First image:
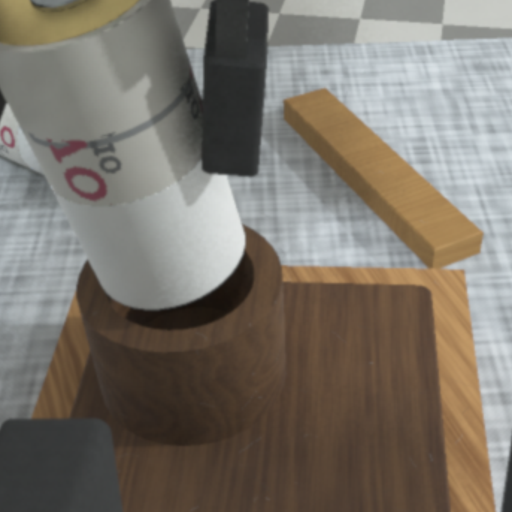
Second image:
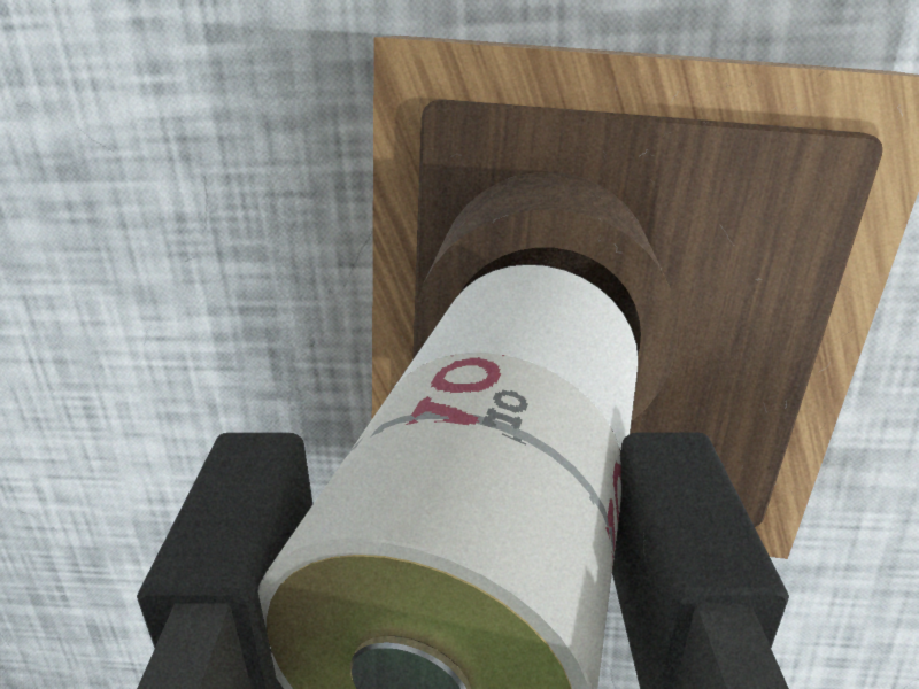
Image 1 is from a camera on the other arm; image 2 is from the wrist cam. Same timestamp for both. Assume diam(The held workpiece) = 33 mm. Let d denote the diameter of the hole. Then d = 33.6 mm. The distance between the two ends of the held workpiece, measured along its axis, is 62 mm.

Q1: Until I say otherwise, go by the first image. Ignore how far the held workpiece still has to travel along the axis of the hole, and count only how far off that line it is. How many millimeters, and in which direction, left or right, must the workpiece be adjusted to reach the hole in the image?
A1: 1.1 mm, right
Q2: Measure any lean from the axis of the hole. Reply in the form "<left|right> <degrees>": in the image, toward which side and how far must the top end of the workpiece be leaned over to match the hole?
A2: right 10
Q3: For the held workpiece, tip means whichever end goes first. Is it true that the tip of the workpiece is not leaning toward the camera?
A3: Yes
